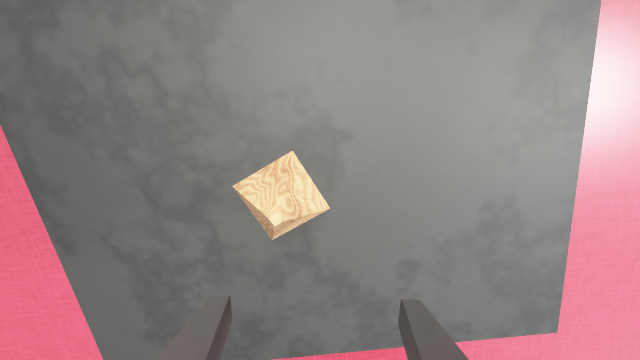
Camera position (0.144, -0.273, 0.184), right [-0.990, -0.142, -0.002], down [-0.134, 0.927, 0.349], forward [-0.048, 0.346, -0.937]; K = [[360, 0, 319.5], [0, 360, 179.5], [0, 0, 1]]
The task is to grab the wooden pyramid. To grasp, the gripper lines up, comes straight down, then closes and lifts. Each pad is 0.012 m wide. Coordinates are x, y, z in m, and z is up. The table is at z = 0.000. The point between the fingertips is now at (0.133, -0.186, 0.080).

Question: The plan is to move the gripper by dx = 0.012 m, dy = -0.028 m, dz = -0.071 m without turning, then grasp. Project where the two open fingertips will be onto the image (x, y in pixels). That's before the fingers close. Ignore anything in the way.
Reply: (242, 166) and (359, 168)

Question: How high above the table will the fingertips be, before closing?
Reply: 0.009 m

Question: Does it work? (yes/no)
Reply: no

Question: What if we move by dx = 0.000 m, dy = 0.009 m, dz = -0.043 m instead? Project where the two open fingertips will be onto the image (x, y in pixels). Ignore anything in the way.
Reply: (251, 261) and (377, 263)

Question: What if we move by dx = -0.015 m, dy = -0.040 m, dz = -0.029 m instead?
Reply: (290, 180) and (442, 183)

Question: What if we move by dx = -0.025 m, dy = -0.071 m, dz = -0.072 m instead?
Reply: (326, 91) and (451, 94)

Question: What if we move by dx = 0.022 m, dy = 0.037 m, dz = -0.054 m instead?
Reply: (209, 289) and (322, 291)

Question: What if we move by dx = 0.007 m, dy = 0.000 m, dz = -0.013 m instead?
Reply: (221, 281) and (374, 284)

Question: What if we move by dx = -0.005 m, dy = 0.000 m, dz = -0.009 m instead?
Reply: (249, 292) and (407, 295)

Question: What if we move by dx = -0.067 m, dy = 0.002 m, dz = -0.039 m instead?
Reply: (392, 271) and (519, 273)
